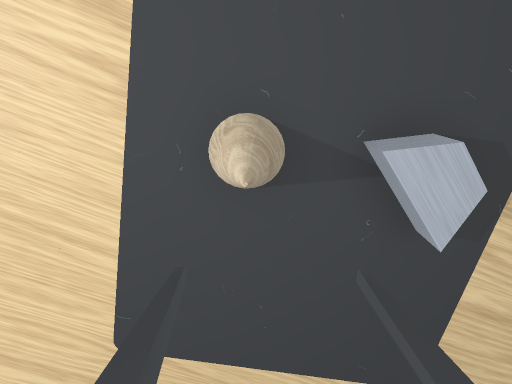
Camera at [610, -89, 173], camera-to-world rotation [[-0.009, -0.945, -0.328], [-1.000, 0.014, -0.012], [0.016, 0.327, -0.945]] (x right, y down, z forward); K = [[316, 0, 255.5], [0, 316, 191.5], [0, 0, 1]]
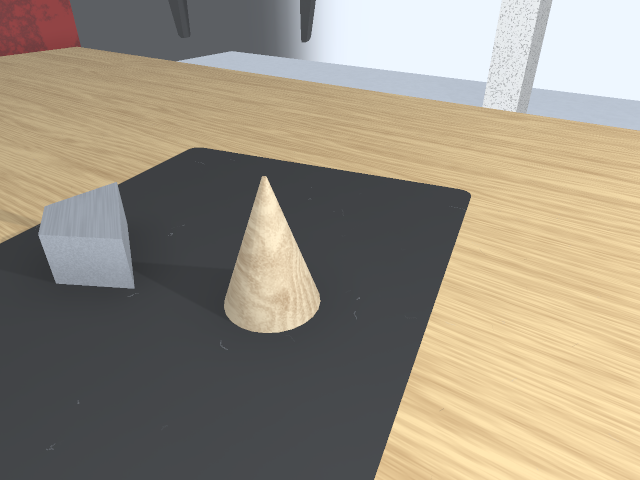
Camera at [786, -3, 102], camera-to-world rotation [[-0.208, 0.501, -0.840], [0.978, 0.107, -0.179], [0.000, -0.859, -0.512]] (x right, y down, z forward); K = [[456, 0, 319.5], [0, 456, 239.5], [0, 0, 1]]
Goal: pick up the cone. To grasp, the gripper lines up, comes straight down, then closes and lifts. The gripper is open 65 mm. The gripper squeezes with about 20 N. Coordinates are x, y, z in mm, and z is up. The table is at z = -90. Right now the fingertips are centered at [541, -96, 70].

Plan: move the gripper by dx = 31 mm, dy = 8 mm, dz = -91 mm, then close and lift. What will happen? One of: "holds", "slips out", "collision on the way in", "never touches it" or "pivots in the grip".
never touches it

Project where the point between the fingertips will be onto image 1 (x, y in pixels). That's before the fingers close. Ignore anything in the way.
[249, 147]

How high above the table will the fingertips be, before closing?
70 mm
